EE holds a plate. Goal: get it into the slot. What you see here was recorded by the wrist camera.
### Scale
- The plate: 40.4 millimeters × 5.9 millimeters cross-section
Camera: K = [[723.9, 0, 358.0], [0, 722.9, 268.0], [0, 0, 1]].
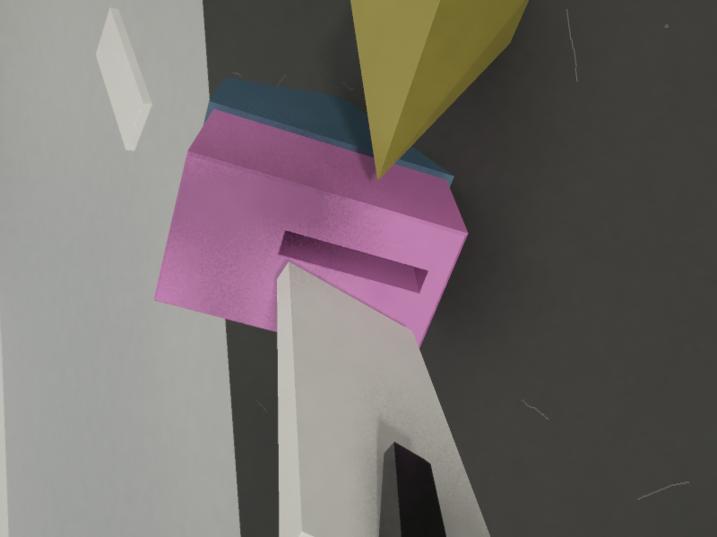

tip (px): (346, 305)
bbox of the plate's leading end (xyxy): [276, 261, 412, 347]
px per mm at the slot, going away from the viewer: 3.2
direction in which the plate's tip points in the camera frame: [-0.11, -0.38, 0.92]
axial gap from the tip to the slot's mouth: 12.3 mm
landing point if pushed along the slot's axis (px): (346, 284)
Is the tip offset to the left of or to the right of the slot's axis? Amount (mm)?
2.5 mm left
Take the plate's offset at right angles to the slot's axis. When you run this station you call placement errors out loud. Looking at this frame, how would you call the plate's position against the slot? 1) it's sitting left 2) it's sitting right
1
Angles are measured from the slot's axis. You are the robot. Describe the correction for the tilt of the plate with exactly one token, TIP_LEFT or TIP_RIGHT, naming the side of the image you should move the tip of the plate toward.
TIP_RIGHT
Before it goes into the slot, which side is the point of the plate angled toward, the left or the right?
It's angled toward the left.
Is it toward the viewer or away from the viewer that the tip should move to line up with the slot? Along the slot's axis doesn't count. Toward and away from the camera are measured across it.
toward
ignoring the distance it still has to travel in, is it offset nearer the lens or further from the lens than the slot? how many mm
further from the lens, 6.8 mm
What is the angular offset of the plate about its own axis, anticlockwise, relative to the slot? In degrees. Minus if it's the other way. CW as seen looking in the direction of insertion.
-16.2
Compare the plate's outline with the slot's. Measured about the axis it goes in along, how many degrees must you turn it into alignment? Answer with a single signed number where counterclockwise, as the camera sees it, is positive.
+16.2 degrees
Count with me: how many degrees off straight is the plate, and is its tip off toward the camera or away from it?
3.4 degrees, away from the camera.
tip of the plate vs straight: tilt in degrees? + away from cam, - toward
+3.4°
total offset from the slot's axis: 7.3 mm
